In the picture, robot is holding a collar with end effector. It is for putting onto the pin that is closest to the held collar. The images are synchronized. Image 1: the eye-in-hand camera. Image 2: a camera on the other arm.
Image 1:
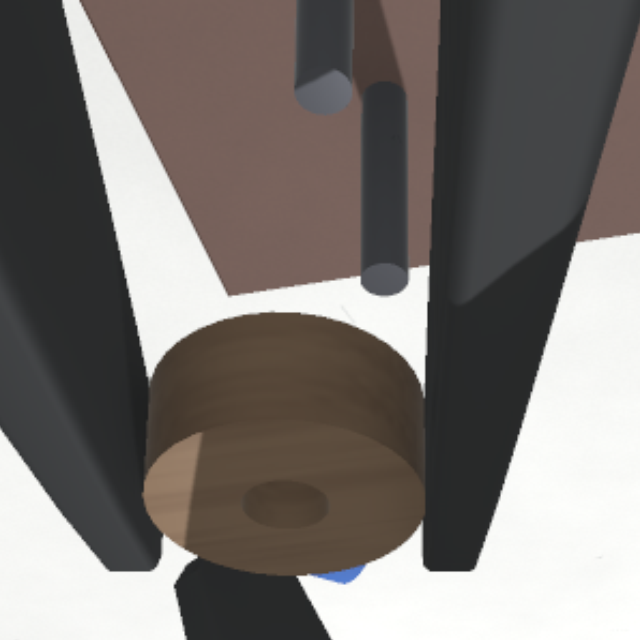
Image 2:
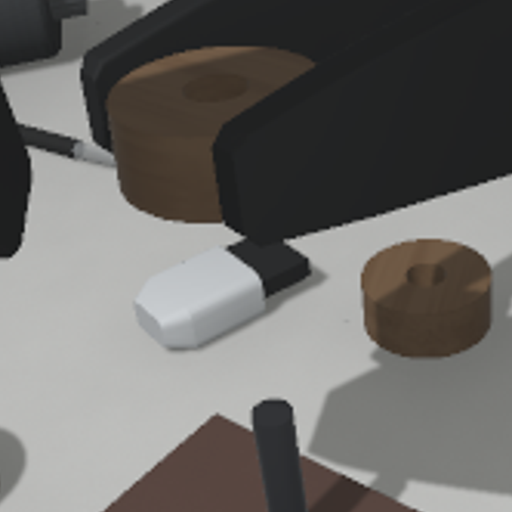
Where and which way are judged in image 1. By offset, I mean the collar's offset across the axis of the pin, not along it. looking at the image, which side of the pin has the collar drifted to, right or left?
left
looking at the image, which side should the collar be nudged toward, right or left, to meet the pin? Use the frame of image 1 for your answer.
right
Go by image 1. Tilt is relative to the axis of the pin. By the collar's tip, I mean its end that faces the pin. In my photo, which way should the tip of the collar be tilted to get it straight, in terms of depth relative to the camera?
Toward the camera
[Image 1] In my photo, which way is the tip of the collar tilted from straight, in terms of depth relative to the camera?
Away from the camera
